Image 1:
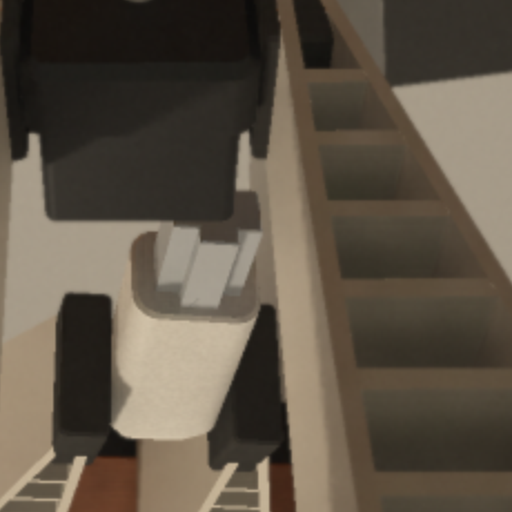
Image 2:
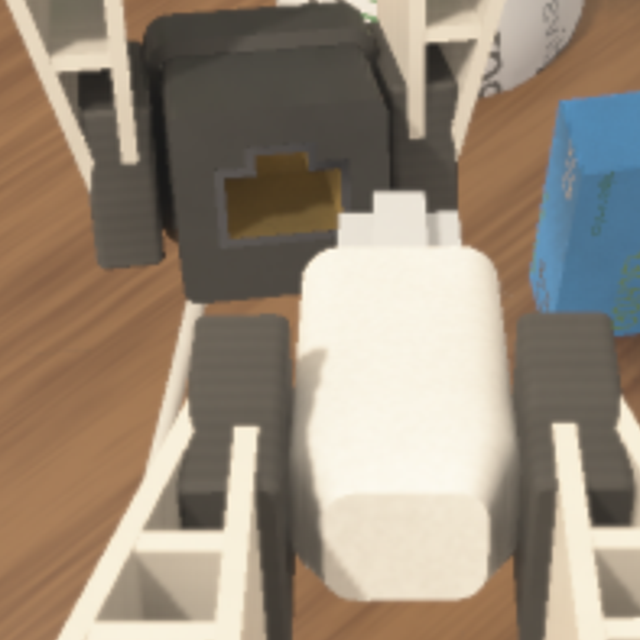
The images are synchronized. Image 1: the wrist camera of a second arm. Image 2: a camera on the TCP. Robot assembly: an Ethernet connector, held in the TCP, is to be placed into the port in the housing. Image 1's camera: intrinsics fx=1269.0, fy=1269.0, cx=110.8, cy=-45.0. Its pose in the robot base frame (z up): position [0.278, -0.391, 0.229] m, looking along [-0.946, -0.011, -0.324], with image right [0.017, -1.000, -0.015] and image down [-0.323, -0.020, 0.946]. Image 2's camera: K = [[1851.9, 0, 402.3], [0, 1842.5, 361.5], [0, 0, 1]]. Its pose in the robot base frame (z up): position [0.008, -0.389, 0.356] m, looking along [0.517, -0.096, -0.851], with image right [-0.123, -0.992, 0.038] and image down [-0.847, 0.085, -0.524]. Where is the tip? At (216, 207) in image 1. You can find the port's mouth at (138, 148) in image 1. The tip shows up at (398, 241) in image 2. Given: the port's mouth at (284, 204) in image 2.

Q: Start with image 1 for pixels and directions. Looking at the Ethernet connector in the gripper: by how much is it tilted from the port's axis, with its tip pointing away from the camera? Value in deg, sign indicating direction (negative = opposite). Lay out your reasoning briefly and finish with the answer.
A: Tip at (216, 207)
50 mm back along its center line: (155, 402)
If it were straight, that would be at (202, 400)
The difference has a component of 6.4 px closer to the camera
At about 6.0 px/mm, that's 6.4 / 6.0 = 1.1 mm
Its rear end leans asin(1.1 / 50) = 1° that way, so its tip points farther from the camera
=> 1
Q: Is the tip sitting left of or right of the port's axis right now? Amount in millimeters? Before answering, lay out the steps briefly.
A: Tip at (216, 207), port at (138, 148)
Gap along the axis ≈ 11.8 mm
Pushed straight in, it lands at (220, 150)
Its miss has a component of 82.5 px right
Scale that way ≈ 8.14 px/mm
Offset = 82.5 / 8.14 = 10.1 mm
=> right, 10.1 mm
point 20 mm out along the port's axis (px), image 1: (137, 242)
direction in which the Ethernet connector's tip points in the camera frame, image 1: [0.14, -0.74, -0.66]
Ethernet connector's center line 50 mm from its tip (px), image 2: (405, 529)
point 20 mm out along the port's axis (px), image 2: (306, 292)
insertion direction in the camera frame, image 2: [-0.16, -0.49, 0.86]
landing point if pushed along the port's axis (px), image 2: (380, 192)
